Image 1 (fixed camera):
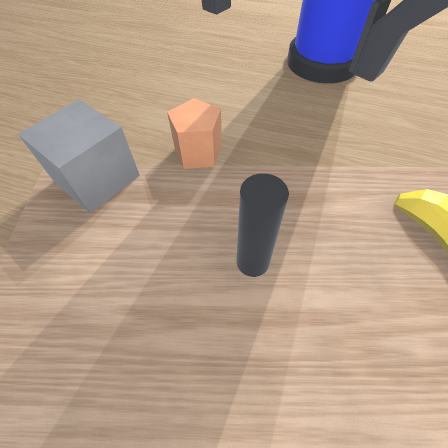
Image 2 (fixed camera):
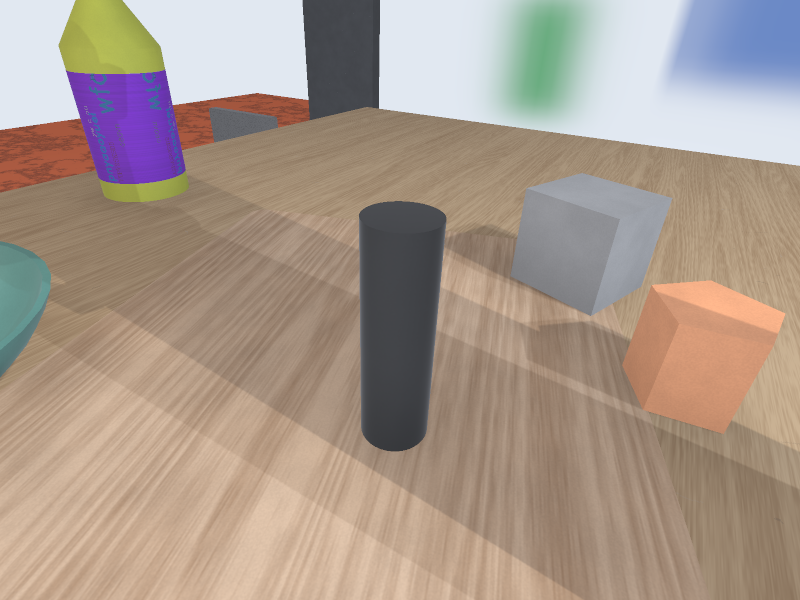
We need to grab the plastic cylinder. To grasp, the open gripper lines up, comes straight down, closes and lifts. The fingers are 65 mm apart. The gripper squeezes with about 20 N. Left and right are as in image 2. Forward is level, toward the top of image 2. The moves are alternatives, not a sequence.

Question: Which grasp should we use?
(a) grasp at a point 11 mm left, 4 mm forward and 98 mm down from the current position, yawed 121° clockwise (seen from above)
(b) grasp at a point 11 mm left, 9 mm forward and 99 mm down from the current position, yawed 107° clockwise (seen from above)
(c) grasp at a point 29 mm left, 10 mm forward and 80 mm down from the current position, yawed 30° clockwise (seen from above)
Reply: (c)

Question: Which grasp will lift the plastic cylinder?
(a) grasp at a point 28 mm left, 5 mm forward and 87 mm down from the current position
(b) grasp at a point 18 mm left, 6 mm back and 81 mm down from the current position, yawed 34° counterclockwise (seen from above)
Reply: (a)
